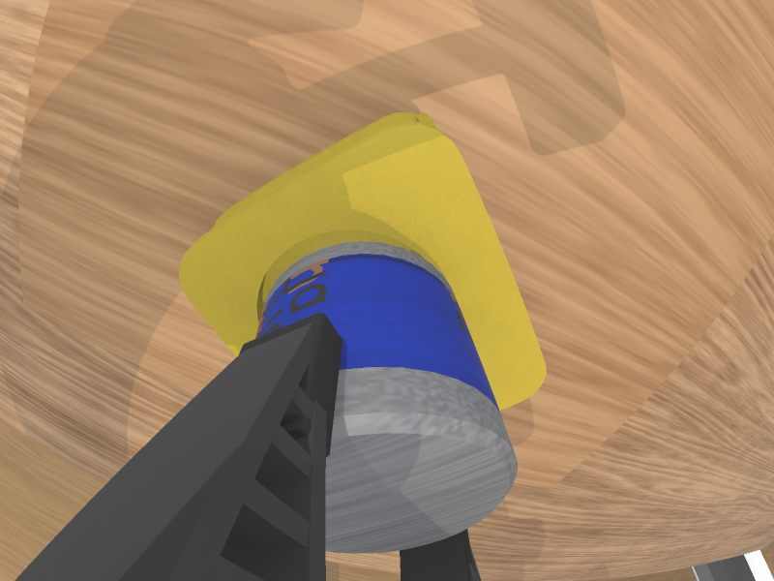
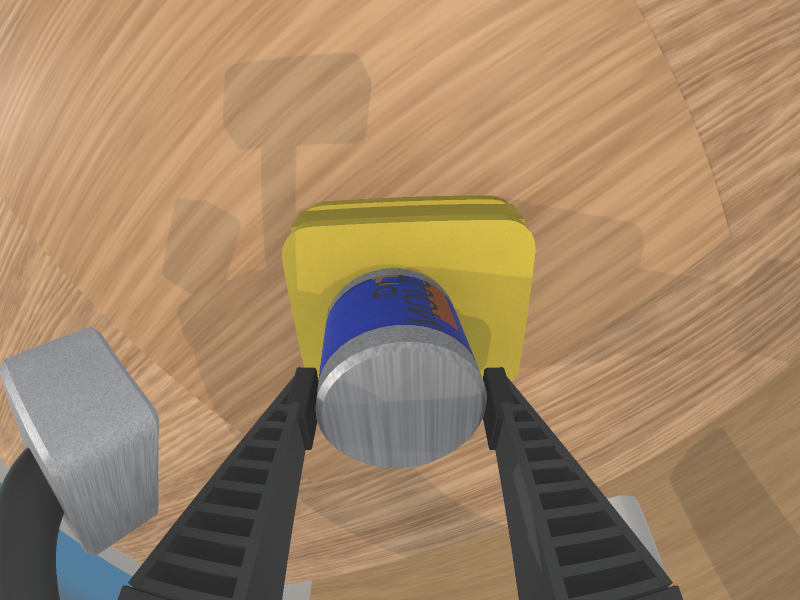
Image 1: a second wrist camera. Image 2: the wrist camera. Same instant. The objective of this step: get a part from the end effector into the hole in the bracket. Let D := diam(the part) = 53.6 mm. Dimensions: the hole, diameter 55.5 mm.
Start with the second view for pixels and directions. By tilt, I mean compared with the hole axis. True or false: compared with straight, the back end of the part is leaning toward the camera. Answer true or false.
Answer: true

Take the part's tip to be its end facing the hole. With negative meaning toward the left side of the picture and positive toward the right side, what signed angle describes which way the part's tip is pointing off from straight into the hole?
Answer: -4.8°

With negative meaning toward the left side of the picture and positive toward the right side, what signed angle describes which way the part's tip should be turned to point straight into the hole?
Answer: +4.8°

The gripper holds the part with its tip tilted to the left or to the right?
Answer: The tip is tilted to the left.

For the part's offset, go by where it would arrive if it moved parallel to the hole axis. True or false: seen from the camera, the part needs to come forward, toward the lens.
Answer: False
